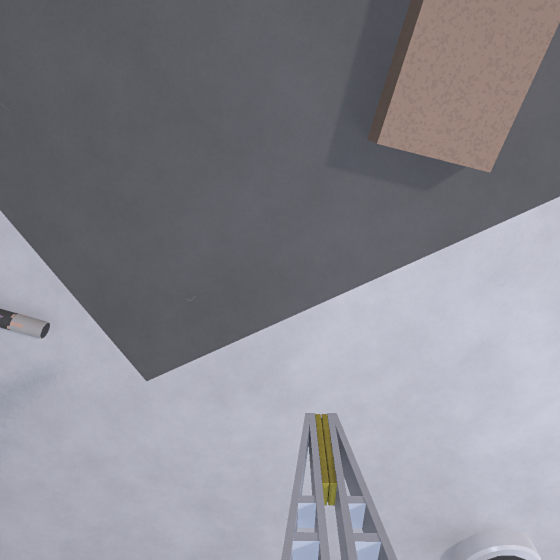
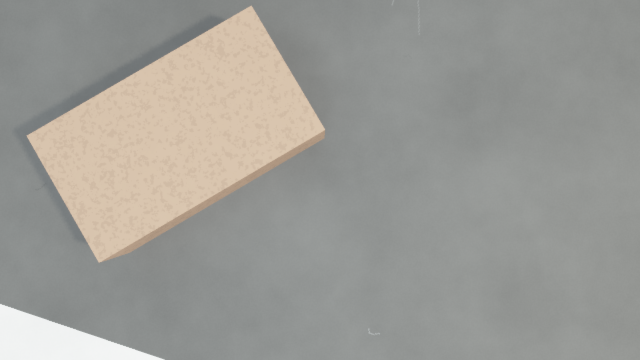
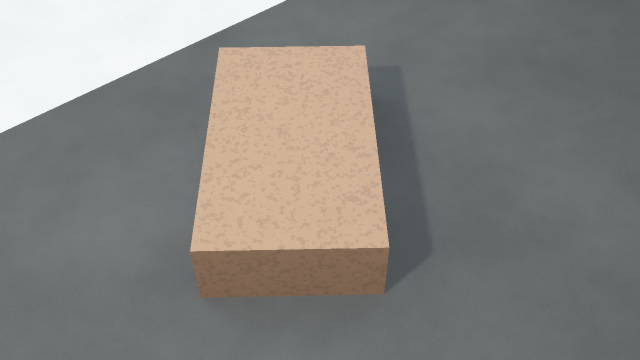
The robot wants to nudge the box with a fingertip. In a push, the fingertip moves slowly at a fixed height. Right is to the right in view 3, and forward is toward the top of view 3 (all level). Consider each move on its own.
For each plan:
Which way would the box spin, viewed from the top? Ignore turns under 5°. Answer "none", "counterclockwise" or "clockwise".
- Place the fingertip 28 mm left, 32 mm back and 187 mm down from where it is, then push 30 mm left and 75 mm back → none
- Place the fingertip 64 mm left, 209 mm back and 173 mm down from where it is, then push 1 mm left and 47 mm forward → none
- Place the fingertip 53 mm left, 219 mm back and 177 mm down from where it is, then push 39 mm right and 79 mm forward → counterclockwise
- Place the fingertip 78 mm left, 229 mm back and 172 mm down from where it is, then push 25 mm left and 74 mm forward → clockwise
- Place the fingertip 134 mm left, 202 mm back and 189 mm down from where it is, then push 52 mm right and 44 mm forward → counterclockwise
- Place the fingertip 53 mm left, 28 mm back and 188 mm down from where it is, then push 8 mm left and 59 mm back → none
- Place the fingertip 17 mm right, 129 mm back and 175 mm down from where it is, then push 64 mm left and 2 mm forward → none
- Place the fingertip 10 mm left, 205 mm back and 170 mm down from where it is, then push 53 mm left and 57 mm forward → clockwise
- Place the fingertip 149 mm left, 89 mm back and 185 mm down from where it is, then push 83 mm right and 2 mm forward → clockwise
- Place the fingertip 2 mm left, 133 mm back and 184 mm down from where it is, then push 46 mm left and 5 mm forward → none
